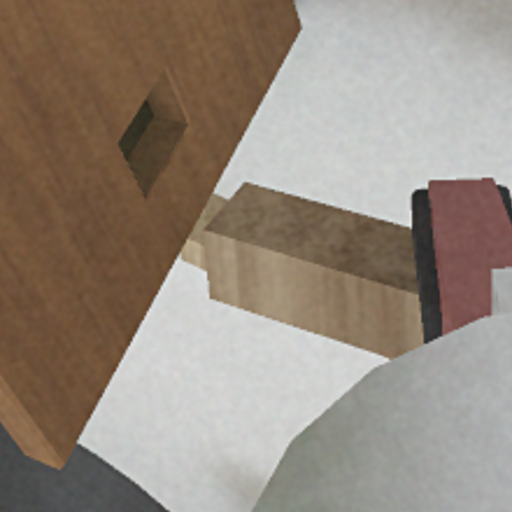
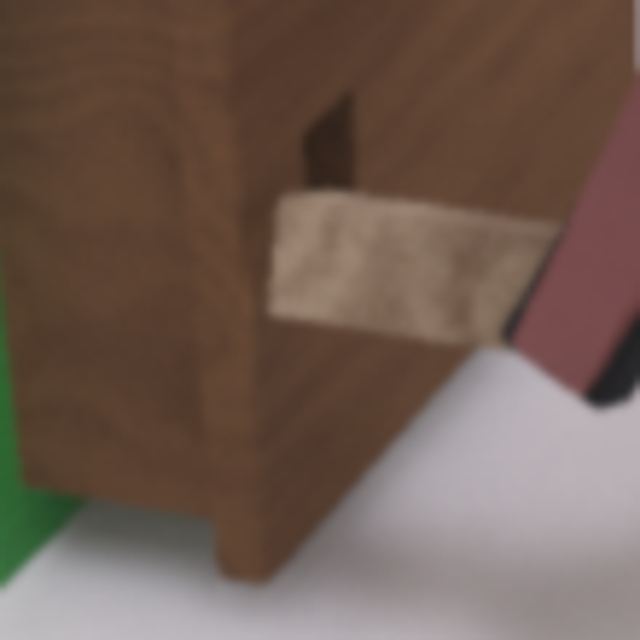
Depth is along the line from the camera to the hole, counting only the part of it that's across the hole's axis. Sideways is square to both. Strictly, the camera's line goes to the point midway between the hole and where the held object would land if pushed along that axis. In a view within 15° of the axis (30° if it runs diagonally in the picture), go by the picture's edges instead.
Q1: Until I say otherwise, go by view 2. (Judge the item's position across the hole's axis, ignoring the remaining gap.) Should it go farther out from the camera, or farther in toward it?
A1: Farther out from the camera, 13 mm.
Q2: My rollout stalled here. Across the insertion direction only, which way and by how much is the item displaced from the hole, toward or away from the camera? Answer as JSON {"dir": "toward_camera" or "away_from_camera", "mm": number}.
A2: {"dir": "toward_camera", "mm": 13}
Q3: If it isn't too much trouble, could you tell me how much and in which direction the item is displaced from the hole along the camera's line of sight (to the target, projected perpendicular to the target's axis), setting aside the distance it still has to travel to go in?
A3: 13 mm toward the camera
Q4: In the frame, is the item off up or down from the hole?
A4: down
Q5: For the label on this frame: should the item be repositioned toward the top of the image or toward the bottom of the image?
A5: Top
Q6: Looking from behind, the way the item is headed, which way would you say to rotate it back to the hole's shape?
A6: Counterclockwise.
